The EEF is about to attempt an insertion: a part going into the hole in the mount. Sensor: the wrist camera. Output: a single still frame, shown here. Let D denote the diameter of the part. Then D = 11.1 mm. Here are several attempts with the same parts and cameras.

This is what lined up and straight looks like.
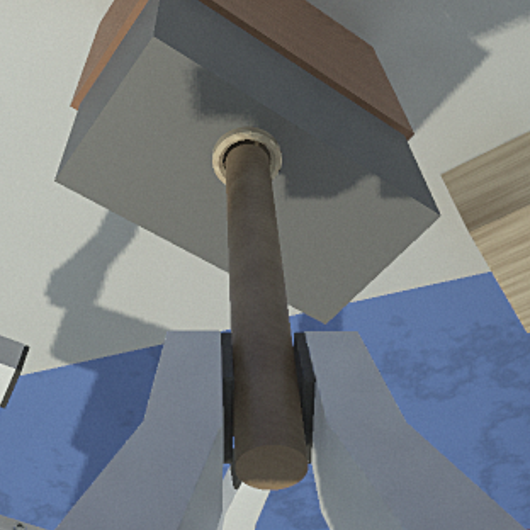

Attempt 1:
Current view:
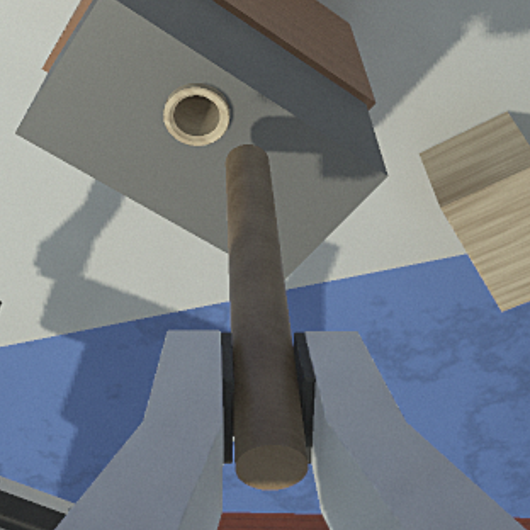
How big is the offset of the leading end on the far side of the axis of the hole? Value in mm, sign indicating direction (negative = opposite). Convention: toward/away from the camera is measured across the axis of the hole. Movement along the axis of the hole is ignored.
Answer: +5

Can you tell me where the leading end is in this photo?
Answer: (247, 163)

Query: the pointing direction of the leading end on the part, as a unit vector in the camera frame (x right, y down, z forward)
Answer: [0.00, -0.53, 0.85]

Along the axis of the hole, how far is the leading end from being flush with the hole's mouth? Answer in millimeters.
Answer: 12 mm

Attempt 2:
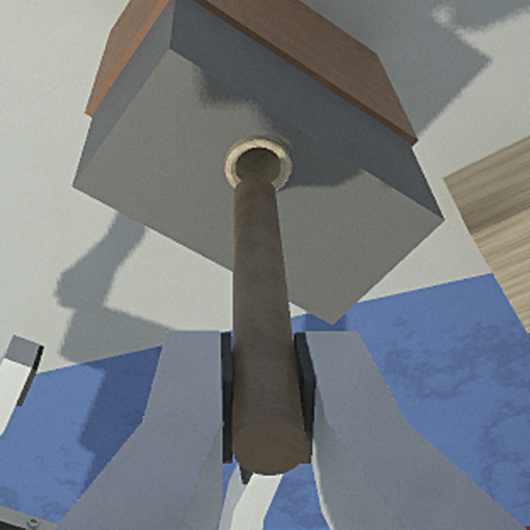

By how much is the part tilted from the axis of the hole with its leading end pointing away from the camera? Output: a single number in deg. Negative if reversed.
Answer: +9

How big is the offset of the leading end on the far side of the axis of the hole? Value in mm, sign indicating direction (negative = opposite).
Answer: +4

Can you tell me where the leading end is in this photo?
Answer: (254, 195)

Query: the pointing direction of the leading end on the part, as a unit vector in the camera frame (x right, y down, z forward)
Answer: [0.04, -0.39, 0.92]

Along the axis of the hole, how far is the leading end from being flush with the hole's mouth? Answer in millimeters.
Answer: 5 mm

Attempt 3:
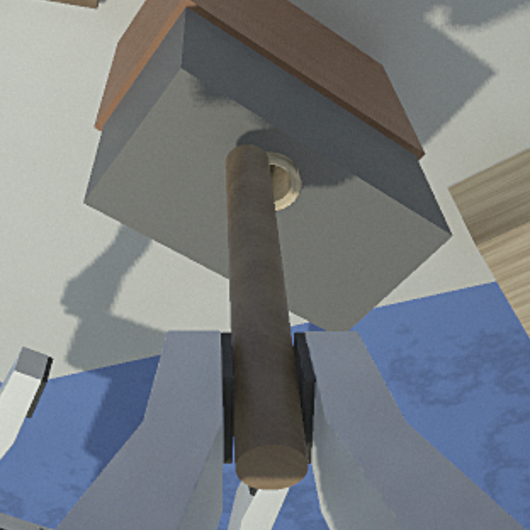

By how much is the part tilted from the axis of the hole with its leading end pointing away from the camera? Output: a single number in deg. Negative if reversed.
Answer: 0

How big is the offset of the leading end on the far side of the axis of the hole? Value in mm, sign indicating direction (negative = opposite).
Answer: -11

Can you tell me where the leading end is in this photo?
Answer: (247, 163)

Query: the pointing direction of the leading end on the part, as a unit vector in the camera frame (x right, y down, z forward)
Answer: [0.00, -0.53, 0.85]

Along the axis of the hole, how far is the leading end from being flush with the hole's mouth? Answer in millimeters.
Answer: 4 mm

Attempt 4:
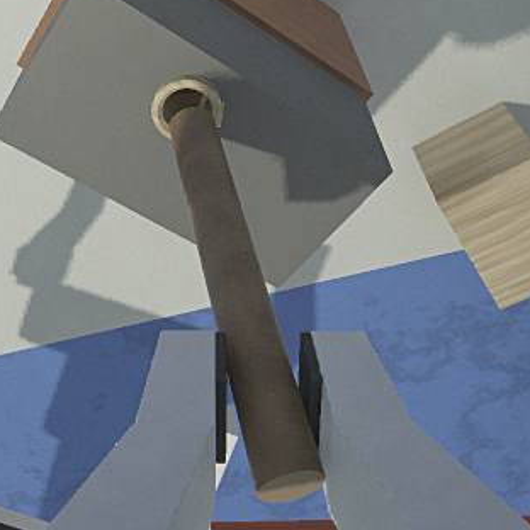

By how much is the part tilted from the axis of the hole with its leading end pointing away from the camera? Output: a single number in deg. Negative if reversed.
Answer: -12

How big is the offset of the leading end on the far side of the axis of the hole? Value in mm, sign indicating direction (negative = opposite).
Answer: +1

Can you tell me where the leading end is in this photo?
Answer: (191, 124)

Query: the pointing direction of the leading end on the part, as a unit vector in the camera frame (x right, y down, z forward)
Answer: [-0.19, -0.68, 0.70]

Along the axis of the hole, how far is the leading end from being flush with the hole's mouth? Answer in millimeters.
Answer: 4 mm

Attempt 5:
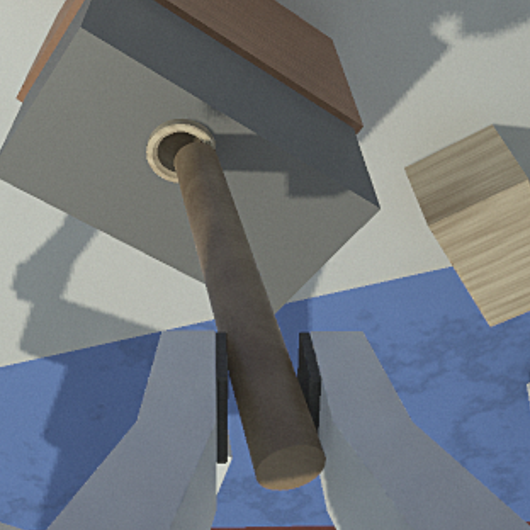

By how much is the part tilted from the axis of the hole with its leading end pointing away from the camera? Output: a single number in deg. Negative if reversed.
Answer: 0

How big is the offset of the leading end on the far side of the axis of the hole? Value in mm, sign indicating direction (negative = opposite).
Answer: +1

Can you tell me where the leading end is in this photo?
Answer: (195, 161)

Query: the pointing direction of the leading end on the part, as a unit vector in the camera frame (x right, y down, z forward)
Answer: [-0.18, -0.54, 0.82]

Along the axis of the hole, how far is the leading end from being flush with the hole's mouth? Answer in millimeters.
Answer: 1 mm

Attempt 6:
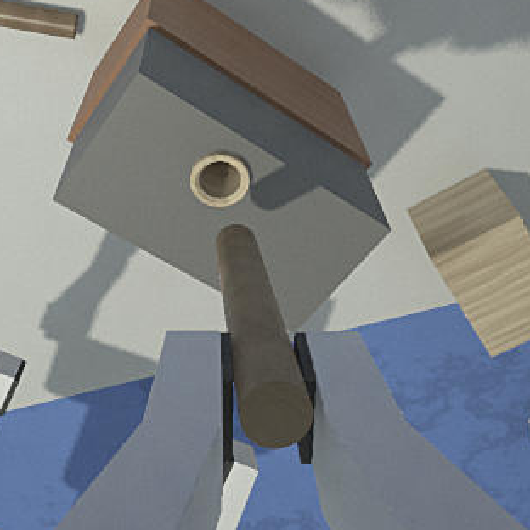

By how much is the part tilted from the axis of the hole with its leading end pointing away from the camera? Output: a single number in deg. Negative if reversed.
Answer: +17

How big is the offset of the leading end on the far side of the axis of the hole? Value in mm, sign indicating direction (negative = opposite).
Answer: +6

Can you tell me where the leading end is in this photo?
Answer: (235, 244)

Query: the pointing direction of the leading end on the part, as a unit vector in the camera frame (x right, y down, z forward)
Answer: [-0.03, -0.18, 0.98]

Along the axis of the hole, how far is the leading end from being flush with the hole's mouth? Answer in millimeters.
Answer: 24 mm

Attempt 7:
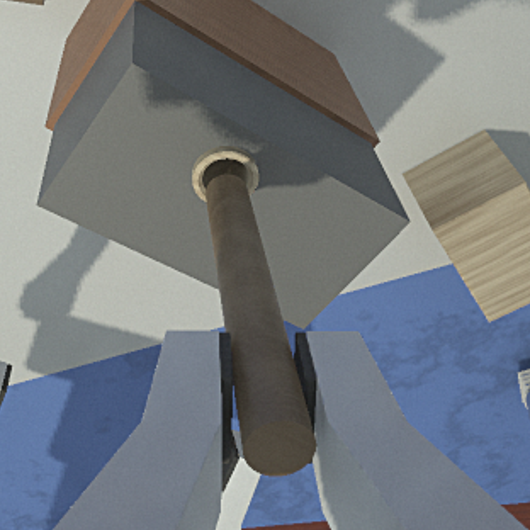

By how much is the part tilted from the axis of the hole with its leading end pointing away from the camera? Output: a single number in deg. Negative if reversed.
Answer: +9

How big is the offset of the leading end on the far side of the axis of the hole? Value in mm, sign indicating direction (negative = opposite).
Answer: +2

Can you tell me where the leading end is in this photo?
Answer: (226, 193)

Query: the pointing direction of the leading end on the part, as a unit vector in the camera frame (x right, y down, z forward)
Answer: [-0.07, -0.40, 0.91]

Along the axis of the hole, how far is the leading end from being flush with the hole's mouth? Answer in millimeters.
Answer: 3 mm
